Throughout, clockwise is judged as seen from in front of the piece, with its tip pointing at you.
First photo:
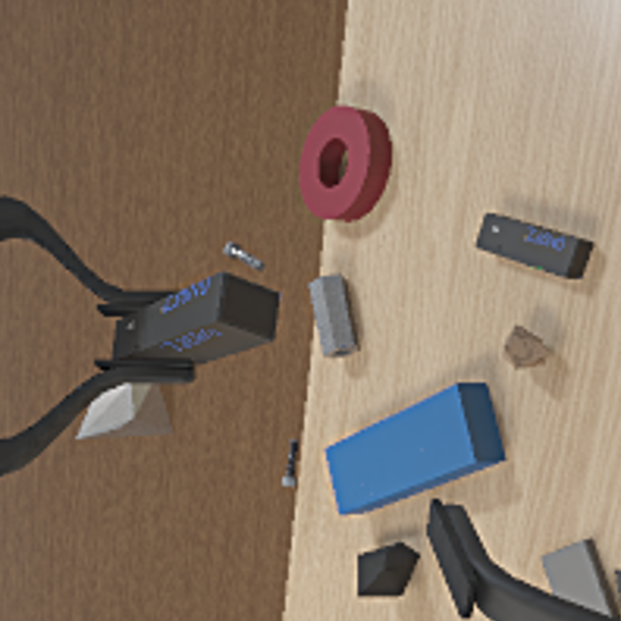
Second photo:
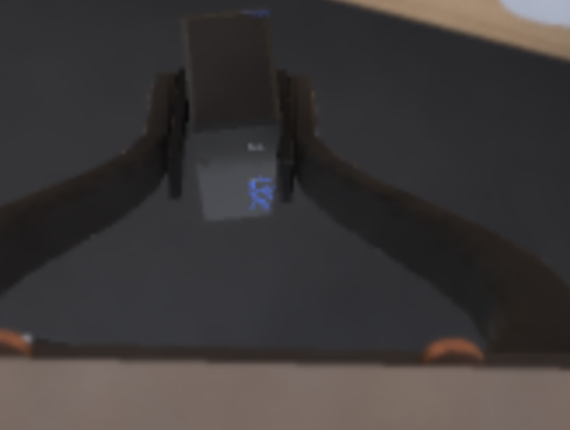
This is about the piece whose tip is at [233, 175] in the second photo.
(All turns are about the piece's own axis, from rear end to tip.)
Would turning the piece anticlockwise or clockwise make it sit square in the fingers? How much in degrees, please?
Anticlockwise, 7 deg
